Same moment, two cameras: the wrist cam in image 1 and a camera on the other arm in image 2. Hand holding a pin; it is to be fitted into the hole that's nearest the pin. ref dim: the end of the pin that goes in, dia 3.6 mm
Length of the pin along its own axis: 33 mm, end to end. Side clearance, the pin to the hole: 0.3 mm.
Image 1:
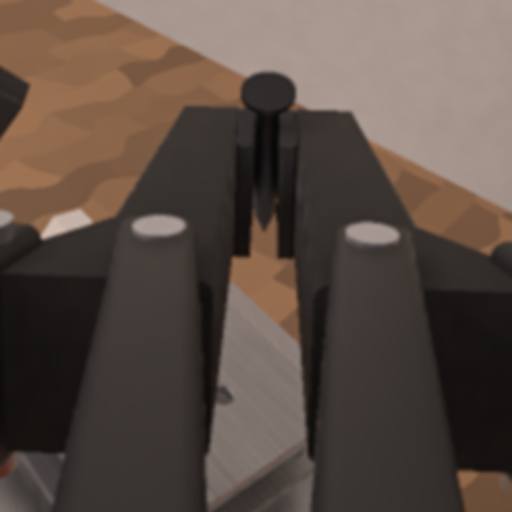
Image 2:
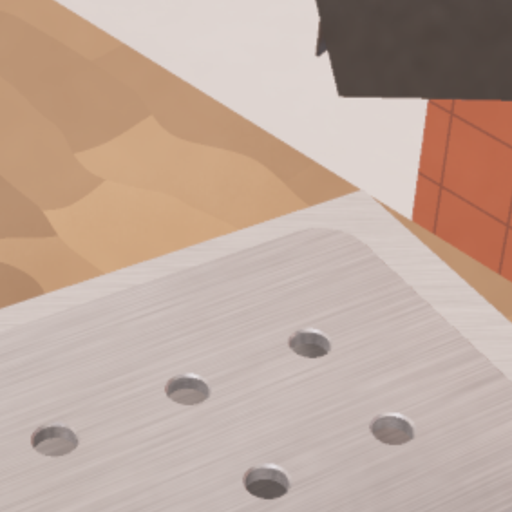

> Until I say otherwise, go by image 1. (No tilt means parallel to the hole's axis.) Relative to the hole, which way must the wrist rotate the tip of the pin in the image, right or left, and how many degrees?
Left, 8 degrees
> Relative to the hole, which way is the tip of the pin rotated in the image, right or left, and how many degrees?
Right, 8 degrees
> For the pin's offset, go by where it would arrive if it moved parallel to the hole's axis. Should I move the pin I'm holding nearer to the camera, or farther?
I should move it nearer.
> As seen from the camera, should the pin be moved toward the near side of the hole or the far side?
near
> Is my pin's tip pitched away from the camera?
Yes.
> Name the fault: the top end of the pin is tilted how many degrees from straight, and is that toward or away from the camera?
20 degrees toward the camera
